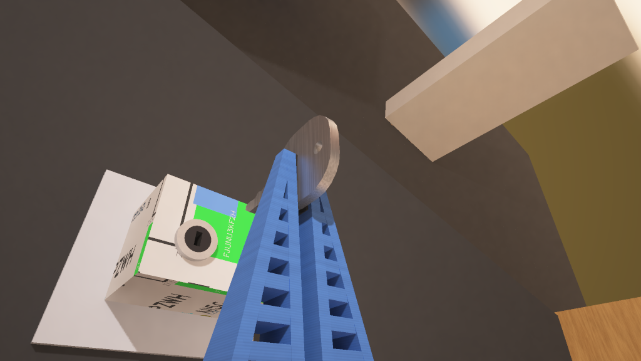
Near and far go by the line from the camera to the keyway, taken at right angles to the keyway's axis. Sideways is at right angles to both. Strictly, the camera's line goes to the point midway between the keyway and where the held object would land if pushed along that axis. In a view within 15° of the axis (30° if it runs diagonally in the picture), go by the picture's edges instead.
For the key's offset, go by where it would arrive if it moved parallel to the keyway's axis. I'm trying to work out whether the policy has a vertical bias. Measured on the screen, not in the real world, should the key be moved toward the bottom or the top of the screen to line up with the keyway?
Top

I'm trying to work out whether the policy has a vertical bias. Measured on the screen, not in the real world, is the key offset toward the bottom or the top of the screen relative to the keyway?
Bottom

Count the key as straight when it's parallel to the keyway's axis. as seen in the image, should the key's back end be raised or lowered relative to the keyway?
it should be lowered.

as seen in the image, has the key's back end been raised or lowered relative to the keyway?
it's been raised.

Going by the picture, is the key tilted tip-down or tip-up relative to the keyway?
tip-down
